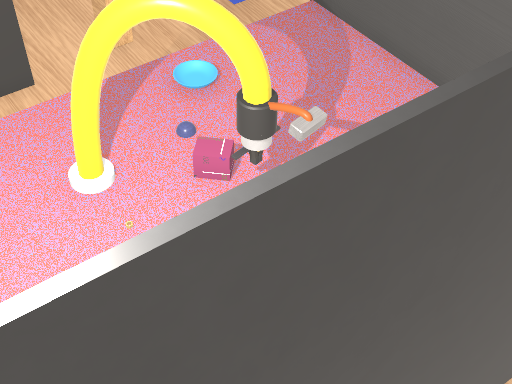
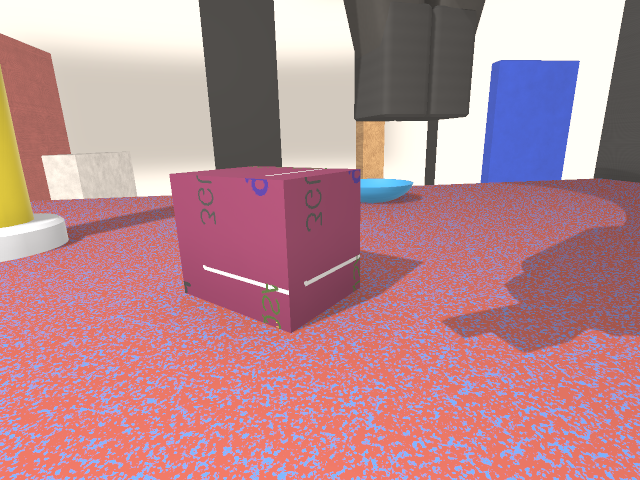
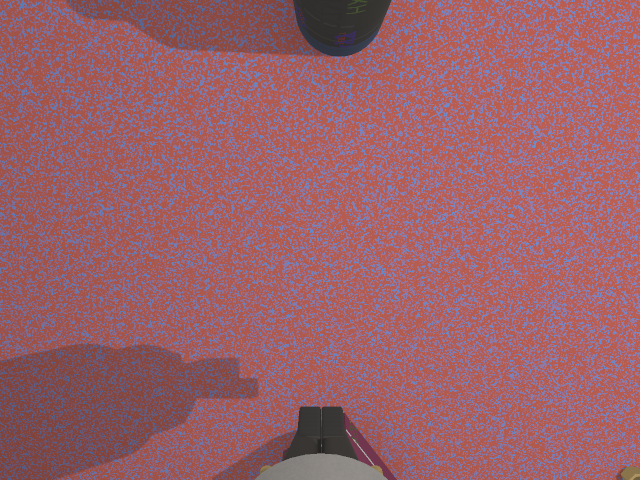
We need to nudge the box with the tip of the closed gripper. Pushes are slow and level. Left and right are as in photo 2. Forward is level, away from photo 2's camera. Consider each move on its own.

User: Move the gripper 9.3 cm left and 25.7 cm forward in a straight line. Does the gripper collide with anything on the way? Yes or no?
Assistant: No

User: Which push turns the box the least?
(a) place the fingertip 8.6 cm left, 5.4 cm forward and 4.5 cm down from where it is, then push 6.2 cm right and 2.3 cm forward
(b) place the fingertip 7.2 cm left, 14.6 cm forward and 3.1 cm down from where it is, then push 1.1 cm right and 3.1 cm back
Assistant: (b)

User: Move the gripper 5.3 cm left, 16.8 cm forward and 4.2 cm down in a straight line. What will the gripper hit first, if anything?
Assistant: The box
